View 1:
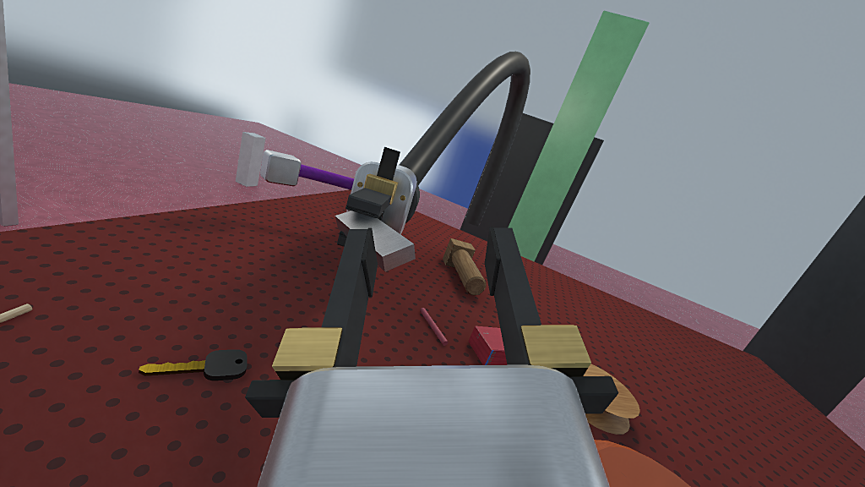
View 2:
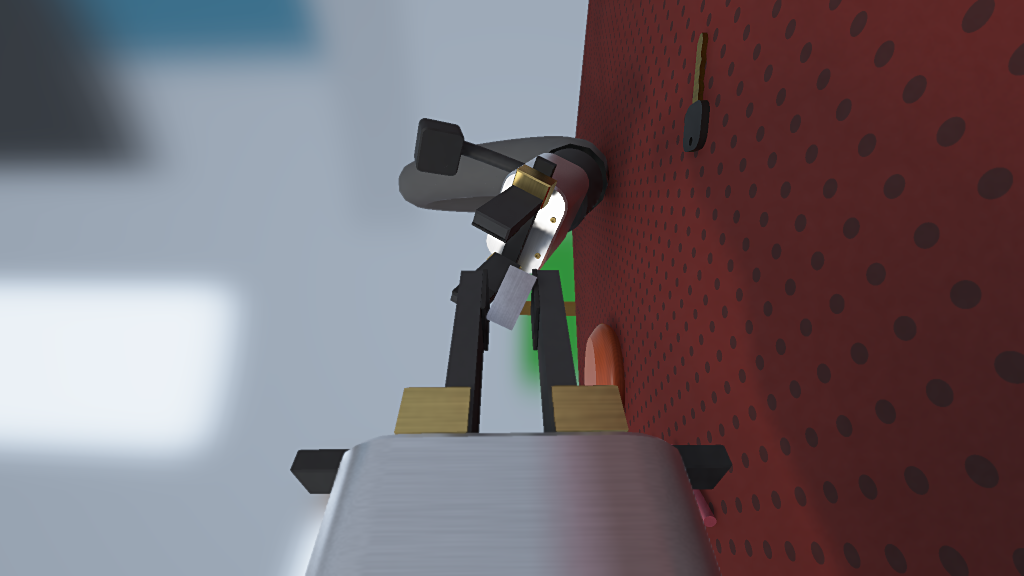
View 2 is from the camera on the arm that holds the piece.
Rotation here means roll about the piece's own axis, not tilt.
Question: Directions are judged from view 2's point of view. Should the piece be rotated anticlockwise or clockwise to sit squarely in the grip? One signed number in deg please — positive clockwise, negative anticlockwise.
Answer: -26
